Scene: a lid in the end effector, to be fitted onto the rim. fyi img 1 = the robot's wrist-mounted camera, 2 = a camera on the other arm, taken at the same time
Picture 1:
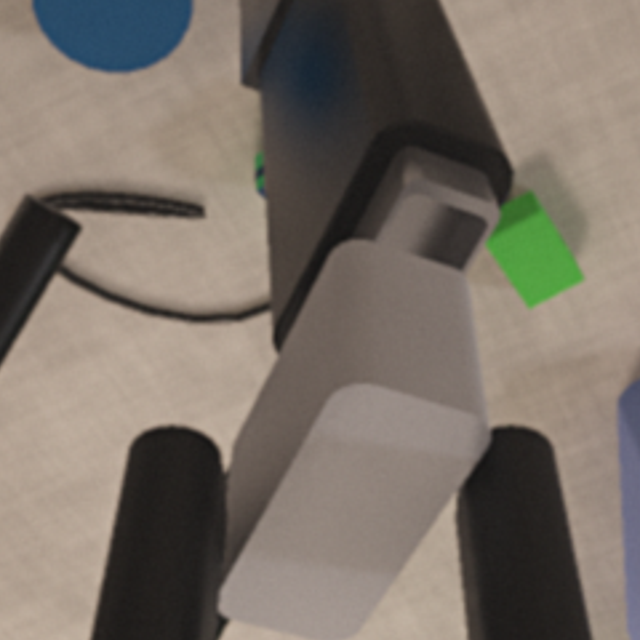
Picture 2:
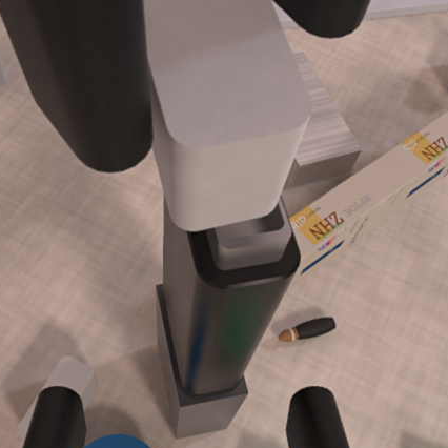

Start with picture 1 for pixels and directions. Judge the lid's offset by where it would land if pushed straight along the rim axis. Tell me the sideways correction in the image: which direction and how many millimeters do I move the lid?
Right, 8.6 mm
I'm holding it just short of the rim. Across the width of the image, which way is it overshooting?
To the left.
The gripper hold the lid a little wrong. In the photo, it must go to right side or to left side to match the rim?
Right side
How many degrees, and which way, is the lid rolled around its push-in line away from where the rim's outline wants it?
2° counterclockwise.
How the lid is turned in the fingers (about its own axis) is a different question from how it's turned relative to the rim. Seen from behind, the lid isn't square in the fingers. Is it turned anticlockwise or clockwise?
clockwise
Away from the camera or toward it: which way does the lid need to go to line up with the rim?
away
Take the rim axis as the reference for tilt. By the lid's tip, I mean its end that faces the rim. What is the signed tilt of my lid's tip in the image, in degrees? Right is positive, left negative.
5°
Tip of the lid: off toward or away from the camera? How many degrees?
Toward, 3°
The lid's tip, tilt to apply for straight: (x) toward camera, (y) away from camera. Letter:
y
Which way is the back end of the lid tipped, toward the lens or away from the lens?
Away from the lens
